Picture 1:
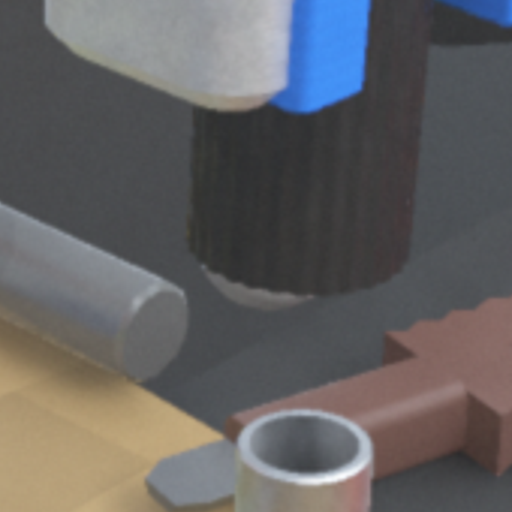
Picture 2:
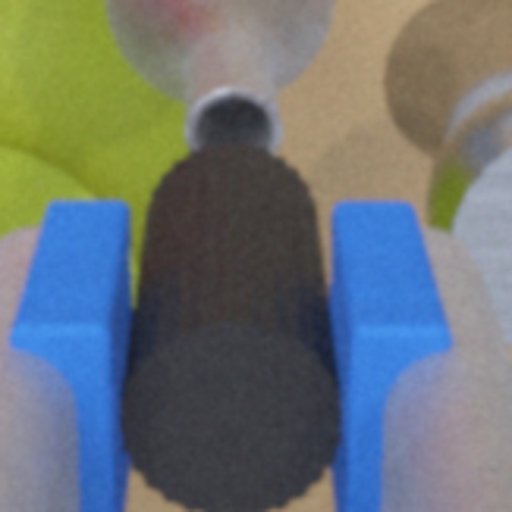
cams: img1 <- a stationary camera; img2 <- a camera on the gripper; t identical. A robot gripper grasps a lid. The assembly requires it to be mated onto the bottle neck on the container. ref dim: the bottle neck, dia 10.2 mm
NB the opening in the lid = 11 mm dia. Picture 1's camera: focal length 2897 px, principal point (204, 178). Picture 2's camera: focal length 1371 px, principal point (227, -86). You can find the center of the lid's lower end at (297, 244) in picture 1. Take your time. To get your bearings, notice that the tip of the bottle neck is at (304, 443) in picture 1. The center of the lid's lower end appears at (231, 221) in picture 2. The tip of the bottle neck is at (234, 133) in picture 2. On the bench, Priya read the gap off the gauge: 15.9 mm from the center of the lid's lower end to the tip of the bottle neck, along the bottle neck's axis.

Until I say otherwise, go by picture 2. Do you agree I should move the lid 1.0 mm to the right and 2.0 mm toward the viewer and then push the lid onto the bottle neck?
No. Swing the lid's tail end 2 deg to the right, pivoting on its leading end. Then make that move, and push it straight on.

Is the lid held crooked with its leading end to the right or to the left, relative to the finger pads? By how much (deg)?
0 deg
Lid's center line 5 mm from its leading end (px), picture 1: (302, 182)
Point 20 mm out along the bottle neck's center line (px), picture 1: (314, 207)
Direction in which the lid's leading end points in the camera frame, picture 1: [-0.05, 0.90, 0.43]
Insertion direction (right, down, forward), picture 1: [-0.02, 0.89, 0.45]
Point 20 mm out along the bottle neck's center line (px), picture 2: (243, 222)
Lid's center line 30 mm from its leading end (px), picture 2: (231, 407)
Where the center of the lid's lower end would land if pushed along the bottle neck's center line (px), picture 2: (225, 151)
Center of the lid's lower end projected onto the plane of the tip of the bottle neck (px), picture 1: (291, 429)

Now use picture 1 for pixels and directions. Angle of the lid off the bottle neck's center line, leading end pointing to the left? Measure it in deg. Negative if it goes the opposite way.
2
